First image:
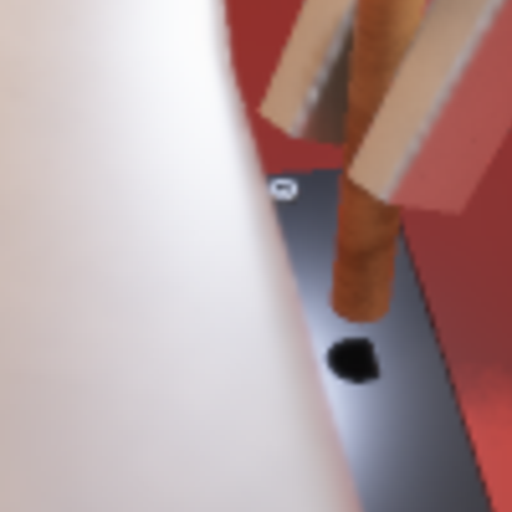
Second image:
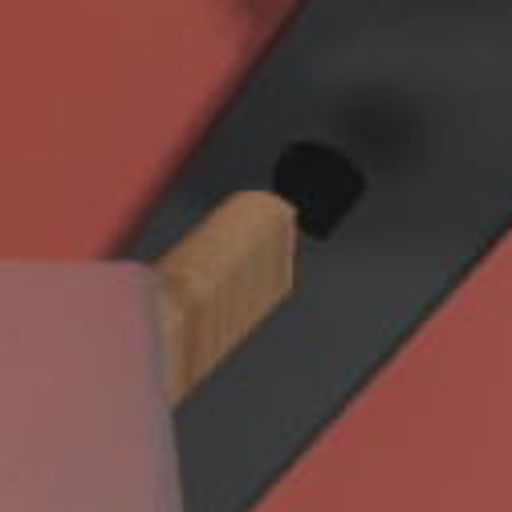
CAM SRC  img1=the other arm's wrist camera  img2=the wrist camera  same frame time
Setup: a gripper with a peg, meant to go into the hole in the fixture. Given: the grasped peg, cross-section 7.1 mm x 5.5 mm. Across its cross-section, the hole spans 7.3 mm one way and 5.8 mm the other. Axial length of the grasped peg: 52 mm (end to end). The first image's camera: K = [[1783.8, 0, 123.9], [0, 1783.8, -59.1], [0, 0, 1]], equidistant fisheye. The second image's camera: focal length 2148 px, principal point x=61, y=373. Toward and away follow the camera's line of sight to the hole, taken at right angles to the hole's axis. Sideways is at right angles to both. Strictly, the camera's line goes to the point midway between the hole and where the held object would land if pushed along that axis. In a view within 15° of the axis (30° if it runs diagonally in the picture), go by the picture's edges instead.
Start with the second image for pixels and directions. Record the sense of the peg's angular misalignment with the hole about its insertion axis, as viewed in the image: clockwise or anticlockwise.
anticlockwise

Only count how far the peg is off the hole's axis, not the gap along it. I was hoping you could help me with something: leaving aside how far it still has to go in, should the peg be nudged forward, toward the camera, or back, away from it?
back

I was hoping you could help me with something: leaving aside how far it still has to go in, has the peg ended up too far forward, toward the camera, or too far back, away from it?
forward
